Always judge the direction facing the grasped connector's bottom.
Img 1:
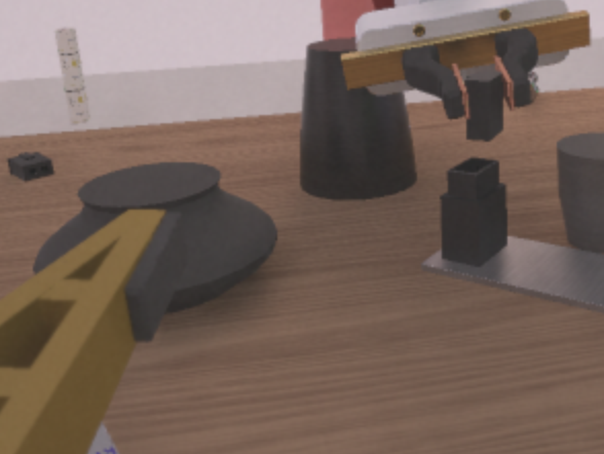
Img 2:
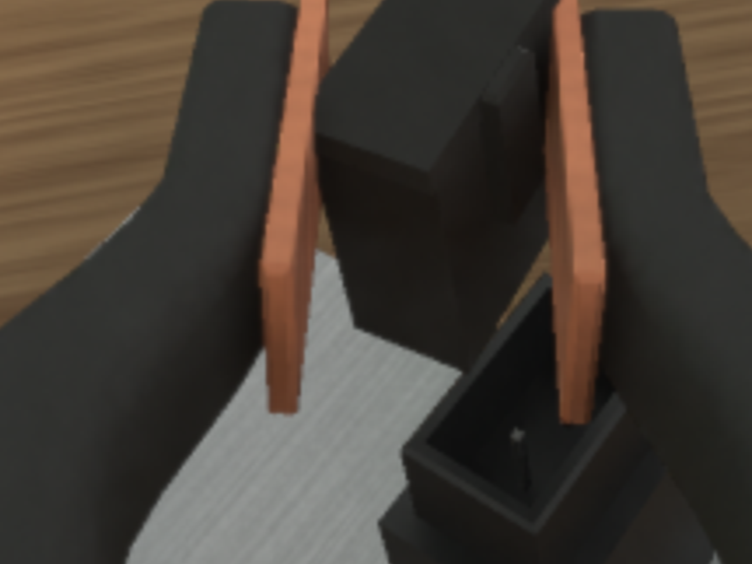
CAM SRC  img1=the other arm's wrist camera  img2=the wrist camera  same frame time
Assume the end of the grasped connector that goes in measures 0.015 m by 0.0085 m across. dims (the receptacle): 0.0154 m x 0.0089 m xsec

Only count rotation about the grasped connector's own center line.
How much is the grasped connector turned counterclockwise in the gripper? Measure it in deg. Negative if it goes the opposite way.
27
